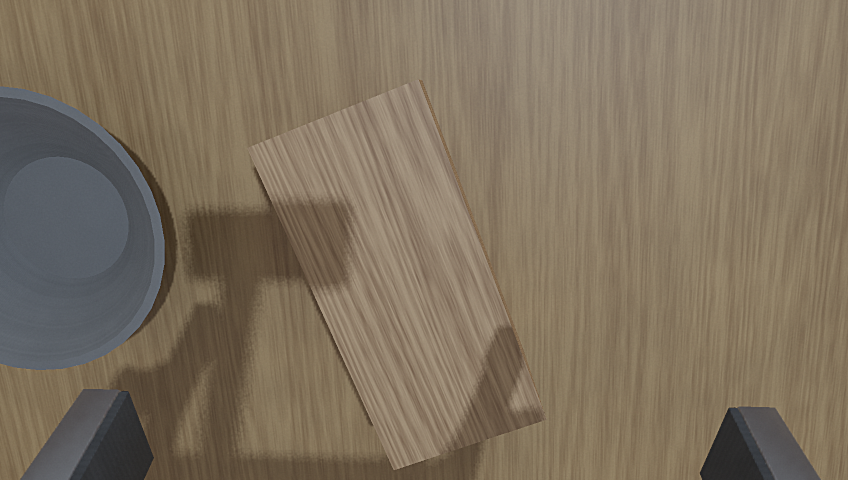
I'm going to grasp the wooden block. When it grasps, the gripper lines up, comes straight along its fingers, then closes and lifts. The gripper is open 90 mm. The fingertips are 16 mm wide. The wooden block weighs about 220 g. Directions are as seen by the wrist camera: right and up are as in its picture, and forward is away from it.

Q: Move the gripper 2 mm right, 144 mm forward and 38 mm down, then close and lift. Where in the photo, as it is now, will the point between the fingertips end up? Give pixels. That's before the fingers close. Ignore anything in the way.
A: (429, 412)

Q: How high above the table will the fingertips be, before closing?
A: 23 mm

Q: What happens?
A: It slips out as the fingers close.

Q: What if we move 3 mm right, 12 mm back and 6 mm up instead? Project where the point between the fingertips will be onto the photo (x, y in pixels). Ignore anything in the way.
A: (446, 419)

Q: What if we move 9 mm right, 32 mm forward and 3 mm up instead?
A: (470, 371)

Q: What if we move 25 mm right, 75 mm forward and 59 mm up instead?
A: (514, 139)

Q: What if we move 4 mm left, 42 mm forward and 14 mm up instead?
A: (408, 311)

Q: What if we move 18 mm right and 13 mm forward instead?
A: (524, 409)
